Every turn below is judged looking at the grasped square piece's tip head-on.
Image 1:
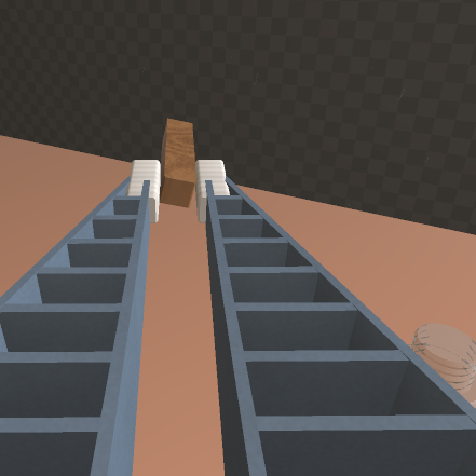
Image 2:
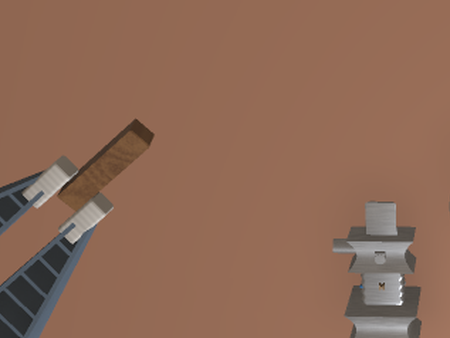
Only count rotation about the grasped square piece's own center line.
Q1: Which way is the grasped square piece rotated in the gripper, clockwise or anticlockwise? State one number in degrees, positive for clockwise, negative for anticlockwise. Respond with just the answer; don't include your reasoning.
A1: -12.6
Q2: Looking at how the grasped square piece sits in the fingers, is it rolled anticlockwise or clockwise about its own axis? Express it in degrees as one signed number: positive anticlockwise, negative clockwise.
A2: 12.6
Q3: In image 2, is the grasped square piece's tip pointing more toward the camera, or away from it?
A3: toward
